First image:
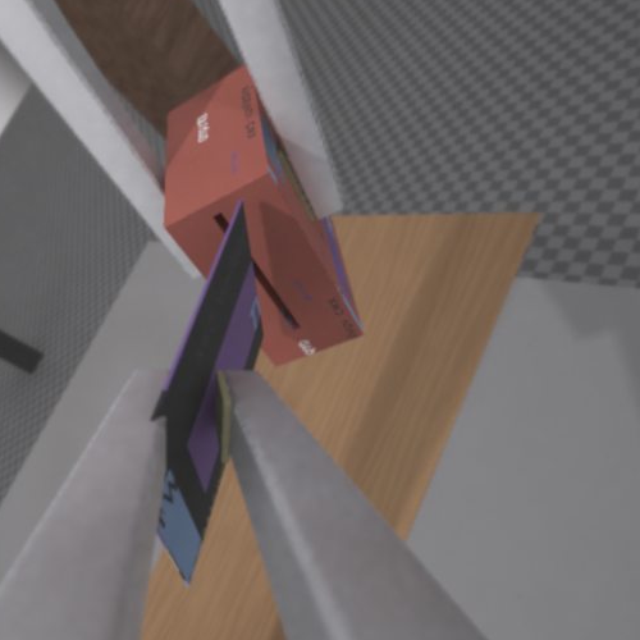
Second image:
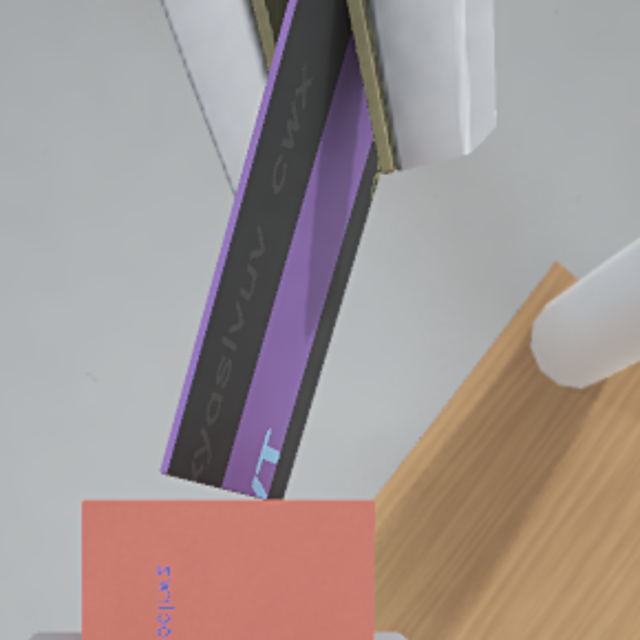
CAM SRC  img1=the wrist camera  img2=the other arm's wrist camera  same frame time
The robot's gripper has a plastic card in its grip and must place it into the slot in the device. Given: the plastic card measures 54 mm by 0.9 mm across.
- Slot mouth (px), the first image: (261, 277)
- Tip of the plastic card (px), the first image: (253, 274)
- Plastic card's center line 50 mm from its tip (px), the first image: (208, 407)
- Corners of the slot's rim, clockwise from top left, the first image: (212, 216), (221, 212), (301, 327), (293, 330)
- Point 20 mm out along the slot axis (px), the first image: (266, 323)
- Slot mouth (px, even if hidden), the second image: (228, 521)
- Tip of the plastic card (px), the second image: (231, 491)
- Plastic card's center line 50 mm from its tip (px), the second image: (336, 126)
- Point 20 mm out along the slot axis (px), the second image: (228, 384)
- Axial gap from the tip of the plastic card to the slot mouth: 4 mm
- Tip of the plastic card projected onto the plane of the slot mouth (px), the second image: (231, 518)
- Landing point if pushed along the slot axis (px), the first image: (252, 266)
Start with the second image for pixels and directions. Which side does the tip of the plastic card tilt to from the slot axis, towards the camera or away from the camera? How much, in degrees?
Away, 7°
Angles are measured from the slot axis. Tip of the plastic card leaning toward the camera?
No
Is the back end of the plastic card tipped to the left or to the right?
right
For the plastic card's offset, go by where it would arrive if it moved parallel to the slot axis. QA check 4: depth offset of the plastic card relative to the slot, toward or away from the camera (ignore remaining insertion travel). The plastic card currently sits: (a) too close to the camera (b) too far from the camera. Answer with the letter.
a
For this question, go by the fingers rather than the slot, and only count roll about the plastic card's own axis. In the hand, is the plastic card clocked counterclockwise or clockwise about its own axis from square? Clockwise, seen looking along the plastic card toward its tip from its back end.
Counterclockwise
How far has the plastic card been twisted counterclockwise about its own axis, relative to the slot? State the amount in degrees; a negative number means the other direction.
-20
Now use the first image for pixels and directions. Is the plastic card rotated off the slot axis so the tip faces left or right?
Right
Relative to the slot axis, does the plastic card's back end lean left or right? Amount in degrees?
Left, 17°
